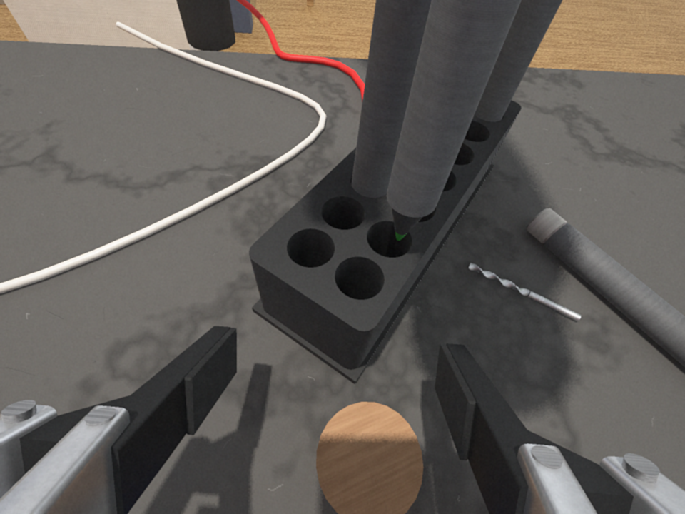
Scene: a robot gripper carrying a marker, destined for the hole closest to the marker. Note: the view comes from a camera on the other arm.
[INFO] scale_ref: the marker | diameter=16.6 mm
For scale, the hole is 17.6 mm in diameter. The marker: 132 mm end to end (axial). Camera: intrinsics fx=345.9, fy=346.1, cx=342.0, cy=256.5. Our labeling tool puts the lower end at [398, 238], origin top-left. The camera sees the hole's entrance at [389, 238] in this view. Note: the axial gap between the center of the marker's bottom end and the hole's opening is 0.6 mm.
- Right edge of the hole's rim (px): [411, 245]
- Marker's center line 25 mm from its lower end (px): [413, 191]
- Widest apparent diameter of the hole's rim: 46 px
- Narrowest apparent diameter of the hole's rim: 36 px
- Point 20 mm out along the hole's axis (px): [400, 202]
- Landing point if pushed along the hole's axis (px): [398, 239]
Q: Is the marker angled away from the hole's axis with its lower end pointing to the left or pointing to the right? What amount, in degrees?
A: Right, 1°
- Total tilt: 1°
